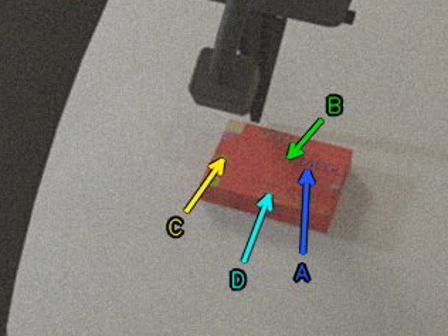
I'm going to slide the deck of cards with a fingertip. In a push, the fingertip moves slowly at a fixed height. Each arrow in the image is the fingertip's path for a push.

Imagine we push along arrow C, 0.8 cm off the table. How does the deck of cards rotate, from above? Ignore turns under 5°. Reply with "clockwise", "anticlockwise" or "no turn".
clockwise

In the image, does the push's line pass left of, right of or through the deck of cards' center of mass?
Left of it

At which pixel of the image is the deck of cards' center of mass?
(276, 174)
